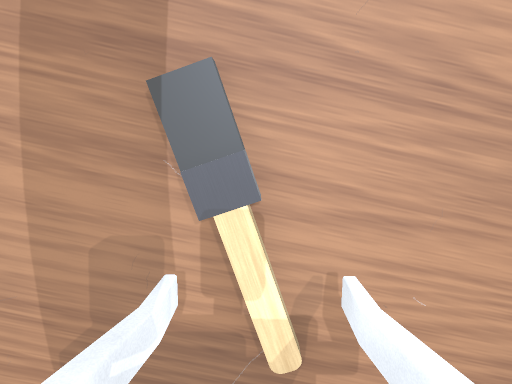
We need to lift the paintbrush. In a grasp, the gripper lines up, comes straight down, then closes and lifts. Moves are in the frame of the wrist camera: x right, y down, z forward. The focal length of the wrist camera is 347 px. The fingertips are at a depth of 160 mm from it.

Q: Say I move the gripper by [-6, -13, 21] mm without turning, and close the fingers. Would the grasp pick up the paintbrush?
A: Yes

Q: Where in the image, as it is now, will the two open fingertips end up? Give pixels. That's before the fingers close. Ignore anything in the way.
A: [175, 253] and [321, 254]

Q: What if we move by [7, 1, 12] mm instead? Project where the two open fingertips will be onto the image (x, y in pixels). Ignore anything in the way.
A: [197, 285] and [351, 286]

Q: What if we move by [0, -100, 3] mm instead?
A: [179, 76] and [340, 76]

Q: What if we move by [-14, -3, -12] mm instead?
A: [139, 292] and [316, 293]
